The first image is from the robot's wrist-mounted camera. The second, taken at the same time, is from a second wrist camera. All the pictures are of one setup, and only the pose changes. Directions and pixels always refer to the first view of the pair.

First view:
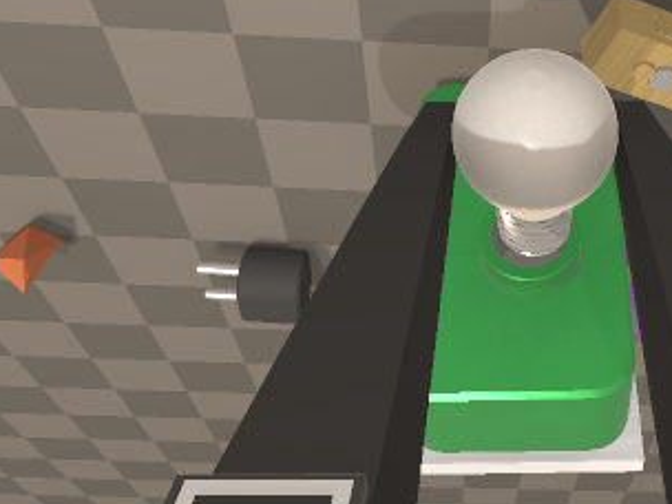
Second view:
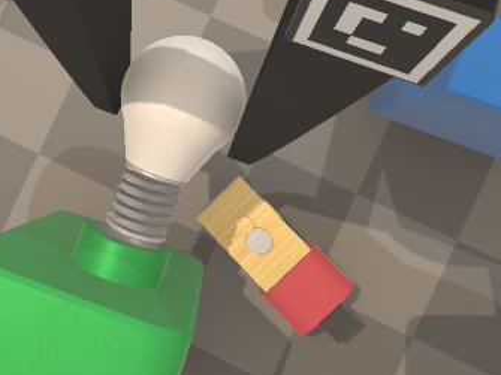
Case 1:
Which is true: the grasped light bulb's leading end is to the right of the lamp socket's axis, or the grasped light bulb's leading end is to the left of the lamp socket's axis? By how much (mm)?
right, 1.2 mm
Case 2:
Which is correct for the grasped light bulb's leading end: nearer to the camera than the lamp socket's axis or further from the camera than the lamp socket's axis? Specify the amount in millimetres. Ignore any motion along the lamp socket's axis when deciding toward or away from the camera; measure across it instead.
further, 1.1 mm
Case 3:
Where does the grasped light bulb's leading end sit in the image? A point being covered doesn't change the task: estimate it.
(534, 224)
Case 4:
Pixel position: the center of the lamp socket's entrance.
(529, 233)
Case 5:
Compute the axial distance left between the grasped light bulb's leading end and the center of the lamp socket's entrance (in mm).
1.8 mm

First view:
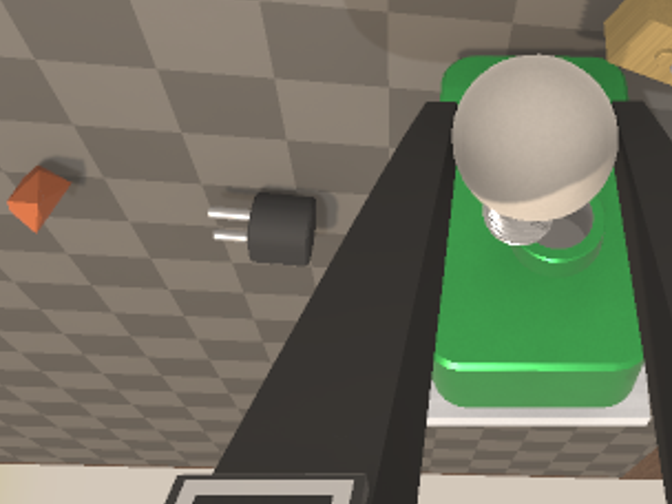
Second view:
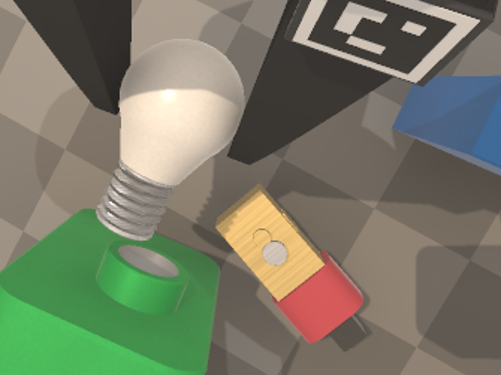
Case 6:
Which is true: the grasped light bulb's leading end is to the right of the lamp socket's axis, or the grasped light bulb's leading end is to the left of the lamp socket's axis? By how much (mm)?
left, 9.3 mm
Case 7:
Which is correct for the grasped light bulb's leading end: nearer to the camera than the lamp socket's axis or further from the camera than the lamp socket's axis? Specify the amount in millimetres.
nearer, 3.9 mm
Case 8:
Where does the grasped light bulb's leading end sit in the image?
(518, 212)
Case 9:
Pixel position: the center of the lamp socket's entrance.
(557, 215)
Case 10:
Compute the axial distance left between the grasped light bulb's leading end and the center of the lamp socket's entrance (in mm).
7.4 mm

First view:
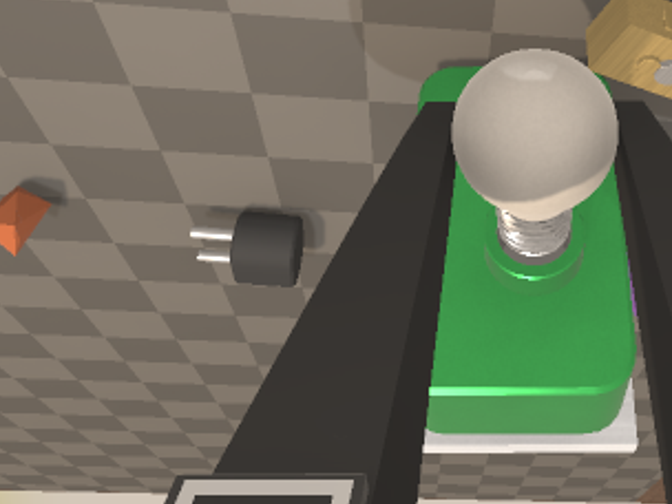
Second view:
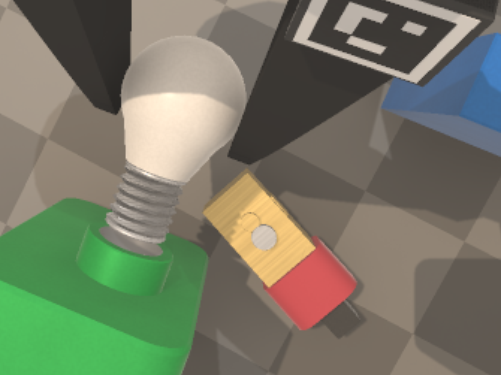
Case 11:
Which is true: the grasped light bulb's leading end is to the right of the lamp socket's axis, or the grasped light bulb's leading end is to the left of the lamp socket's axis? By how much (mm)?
0.0 mm
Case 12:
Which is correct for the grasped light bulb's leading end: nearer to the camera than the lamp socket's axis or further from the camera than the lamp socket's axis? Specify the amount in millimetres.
0.0 mm
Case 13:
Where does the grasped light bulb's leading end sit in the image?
(534, 224)
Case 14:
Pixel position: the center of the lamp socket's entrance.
(534, 230)
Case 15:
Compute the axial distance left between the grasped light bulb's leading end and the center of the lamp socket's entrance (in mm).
2.9 mm

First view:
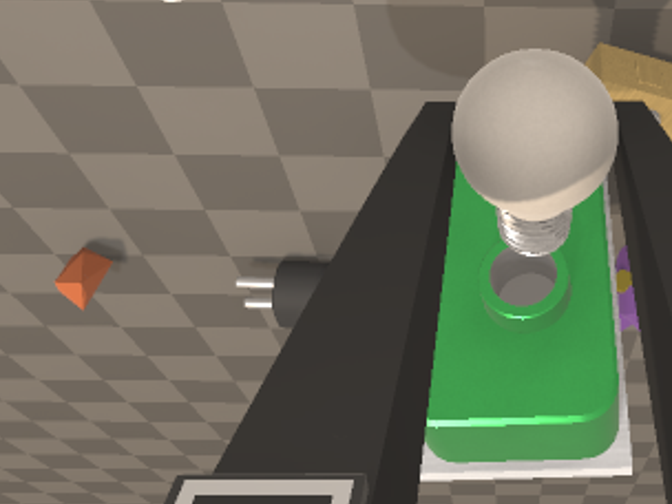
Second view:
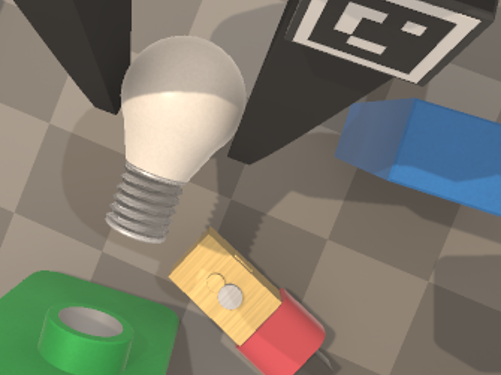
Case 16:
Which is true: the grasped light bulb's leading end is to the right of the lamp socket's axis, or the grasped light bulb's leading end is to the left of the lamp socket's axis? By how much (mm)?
right, 4.9 mm
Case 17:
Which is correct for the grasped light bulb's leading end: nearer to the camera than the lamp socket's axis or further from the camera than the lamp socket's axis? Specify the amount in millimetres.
nearer, 2.3 mm
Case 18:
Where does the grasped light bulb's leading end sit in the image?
(534, 224)
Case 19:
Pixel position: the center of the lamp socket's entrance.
(523, 273)
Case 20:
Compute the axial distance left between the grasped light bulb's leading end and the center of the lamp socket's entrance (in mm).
26.7 mm

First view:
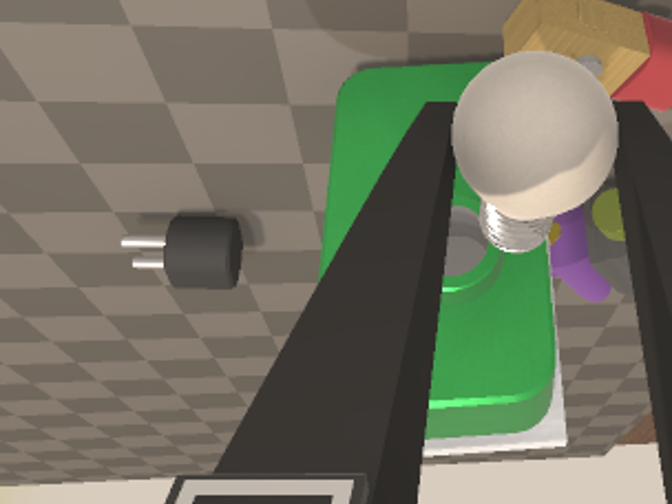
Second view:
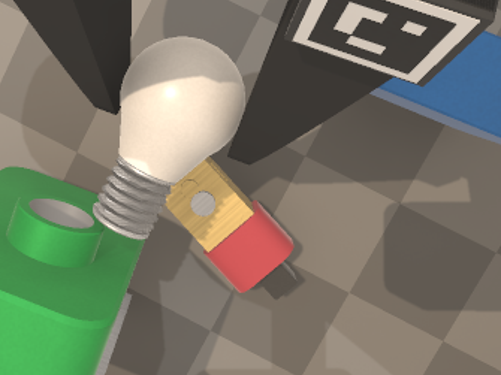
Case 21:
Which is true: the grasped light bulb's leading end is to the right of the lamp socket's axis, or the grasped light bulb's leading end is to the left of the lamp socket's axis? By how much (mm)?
right, 15.1 mm
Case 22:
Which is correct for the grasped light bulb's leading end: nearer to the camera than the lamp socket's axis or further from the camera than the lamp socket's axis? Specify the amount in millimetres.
further, 1.9 mm
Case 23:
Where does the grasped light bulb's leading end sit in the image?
(514, 220)
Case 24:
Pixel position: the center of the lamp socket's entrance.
(450, 239)
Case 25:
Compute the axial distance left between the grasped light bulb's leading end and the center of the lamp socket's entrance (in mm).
1.9 mm
